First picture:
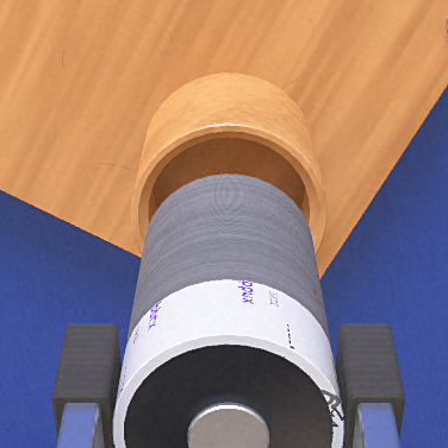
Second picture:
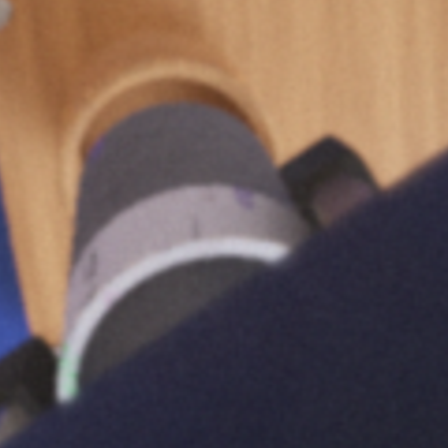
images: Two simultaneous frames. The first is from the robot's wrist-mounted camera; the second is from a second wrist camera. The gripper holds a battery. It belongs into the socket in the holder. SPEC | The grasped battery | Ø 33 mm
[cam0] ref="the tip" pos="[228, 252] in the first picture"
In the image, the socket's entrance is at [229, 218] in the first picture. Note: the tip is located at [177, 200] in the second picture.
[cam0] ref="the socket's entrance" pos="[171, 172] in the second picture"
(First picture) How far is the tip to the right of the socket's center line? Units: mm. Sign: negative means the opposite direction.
-0.1
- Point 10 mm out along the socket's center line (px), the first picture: [229, 237]
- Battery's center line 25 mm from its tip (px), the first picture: [228, 313]
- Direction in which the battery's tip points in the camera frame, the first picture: [0.00, -0.44, 0.90]
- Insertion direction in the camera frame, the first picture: [0.00, -0.44, 0.90]
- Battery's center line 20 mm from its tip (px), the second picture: [188, 244]
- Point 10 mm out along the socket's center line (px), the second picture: [174, 188]
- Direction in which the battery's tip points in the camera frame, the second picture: [-0.10, -0.45, 0.88]
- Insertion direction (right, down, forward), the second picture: [-0.10, -0.45, 0.88]
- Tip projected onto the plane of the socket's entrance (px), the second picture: [171, 171]
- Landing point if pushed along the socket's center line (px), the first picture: [228, 218]
